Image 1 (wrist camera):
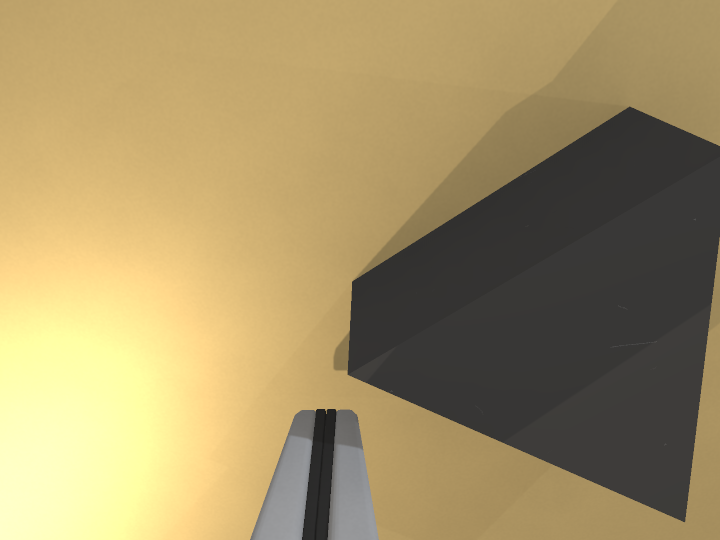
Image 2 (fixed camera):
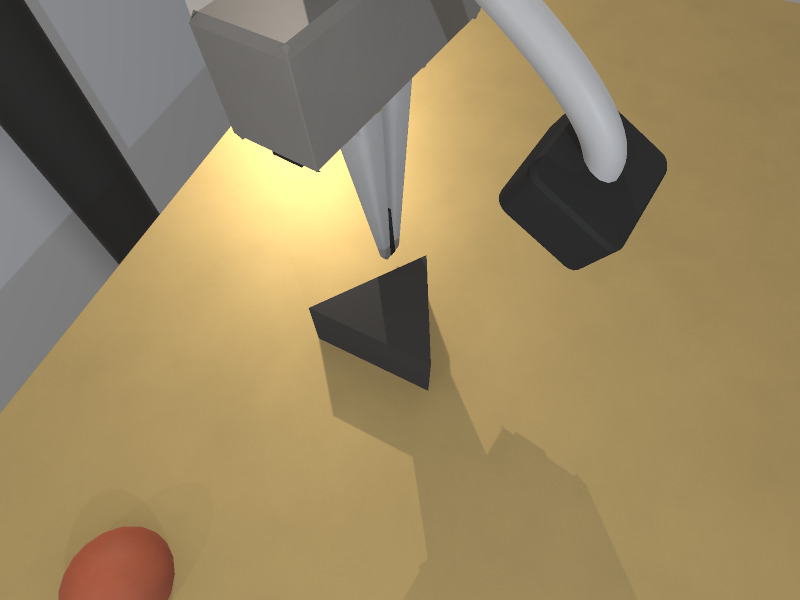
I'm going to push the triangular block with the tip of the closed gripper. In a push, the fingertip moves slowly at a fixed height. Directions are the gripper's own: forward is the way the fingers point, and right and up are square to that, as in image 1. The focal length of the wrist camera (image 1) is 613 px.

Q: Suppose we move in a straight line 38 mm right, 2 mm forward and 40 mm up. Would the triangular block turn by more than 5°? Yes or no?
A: Yes
